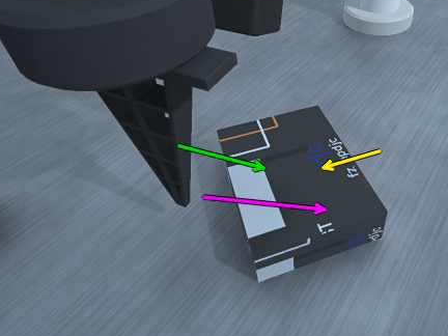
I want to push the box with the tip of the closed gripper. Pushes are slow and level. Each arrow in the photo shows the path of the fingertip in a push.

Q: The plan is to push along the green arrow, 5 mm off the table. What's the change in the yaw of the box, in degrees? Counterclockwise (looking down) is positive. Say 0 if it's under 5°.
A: -22
